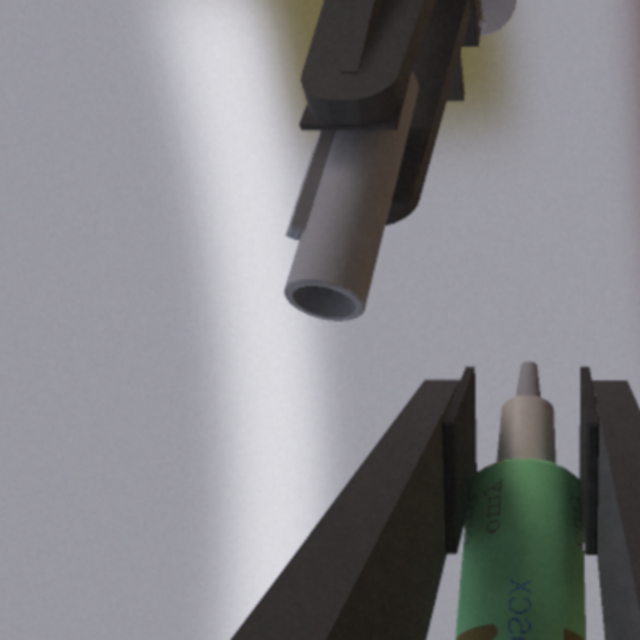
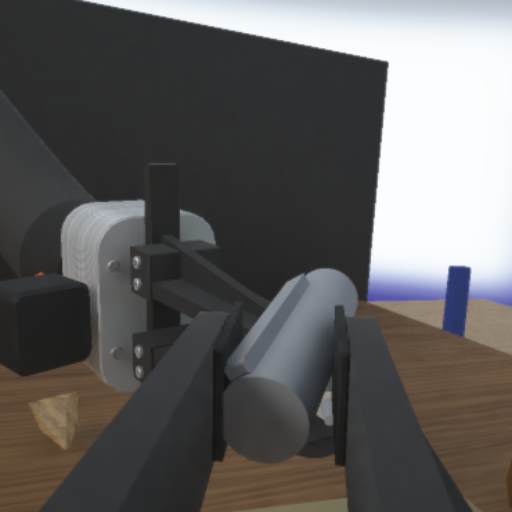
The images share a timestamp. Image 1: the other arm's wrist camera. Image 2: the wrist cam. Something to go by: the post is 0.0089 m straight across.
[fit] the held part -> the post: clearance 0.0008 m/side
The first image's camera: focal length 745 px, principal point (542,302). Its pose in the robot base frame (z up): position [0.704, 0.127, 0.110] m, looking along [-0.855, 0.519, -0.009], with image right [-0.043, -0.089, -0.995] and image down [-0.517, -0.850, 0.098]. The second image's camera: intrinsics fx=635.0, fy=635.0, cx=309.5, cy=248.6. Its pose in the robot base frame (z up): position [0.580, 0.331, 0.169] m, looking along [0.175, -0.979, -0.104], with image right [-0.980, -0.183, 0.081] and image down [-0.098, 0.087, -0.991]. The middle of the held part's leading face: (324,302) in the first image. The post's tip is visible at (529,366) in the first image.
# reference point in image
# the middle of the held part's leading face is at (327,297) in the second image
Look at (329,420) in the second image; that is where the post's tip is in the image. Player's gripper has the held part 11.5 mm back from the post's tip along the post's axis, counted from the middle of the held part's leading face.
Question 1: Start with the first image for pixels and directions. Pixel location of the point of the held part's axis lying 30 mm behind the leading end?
(362,165)
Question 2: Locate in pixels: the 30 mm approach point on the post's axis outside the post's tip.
(533,235)
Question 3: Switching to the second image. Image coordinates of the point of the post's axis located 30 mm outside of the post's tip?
(332,489)
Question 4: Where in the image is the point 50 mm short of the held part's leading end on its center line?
(266,413)
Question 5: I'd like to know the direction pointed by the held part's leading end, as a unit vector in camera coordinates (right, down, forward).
[0.20, -0.26, 0.94]
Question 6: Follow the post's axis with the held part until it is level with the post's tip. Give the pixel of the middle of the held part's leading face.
(326,284)
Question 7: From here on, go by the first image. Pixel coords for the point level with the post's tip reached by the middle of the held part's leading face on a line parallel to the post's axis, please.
(309,357)
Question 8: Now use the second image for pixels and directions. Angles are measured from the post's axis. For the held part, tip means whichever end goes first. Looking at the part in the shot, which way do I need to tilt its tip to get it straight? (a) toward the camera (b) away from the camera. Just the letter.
b
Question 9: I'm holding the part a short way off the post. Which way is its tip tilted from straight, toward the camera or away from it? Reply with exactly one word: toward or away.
toward
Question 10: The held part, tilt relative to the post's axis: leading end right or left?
right
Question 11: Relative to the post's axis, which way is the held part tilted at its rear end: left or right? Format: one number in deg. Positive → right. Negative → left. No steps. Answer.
-11
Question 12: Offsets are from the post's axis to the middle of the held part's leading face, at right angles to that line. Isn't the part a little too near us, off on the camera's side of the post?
Yes
